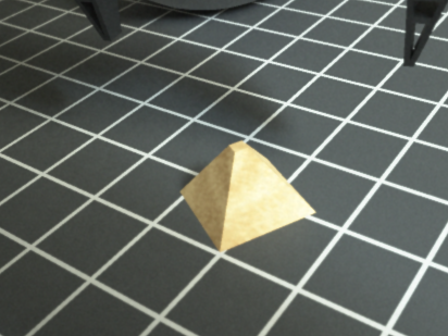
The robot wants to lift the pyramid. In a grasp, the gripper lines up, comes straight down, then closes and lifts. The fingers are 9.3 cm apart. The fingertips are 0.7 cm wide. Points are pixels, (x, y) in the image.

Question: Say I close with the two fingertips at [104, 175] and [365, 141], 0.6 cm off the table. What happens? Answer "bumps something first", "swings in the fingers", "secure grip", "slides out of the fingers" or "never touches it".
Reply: slides out of the fingers
